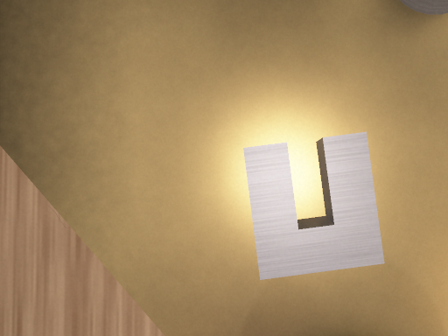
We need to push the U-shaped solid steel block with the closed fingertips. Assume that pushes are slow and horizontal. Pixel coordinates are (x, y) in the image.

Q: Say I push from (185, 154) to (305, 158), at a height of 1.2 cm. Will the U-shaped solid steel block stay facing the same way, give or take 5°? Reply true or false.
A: false

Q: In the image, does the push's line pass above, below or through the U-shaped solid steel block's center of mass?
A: Above it

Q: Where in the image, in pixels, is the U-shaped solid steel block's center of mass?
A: (311, 206)
